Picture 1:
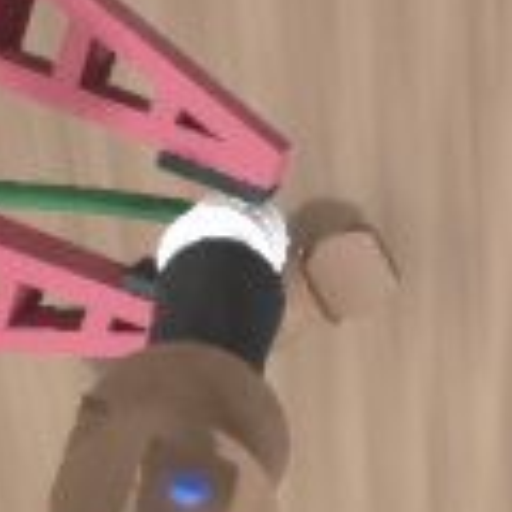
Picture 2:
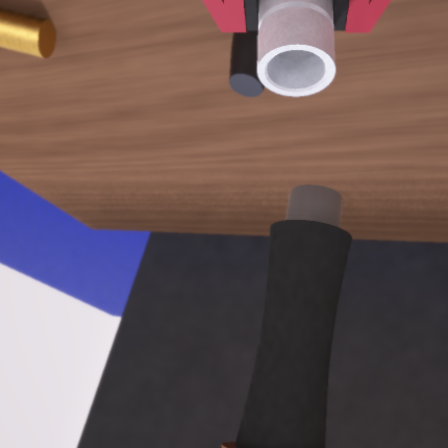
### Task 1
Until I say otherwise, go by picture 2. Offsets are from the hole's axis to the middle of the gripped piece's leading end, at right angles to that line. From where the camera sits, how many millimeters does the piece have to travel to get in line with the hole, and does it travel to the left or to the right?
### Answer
3.1 mm, to the left
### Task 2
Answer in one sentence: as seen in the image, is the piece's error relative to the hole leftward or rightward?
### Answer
Its error is rightward.
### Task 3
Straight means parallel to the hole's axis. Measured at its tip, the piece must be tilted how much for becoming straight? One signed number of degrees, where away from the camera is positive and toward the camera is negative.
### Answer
+4.9°
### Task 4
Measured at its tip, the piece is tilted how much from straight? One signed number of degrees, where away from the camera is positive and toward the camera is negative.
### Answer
-4.9°
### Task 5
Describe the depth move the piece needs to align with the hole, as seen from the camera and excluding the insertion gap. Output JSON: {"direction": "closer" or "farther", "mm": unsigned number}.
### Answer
{"direction": "closer", "mm": 3.2}
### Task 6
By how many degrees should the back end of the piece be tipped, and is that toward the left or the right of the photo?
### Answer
8.7°, toward the right.
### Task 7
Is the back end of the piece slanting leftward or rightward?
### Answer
It slants leftward.
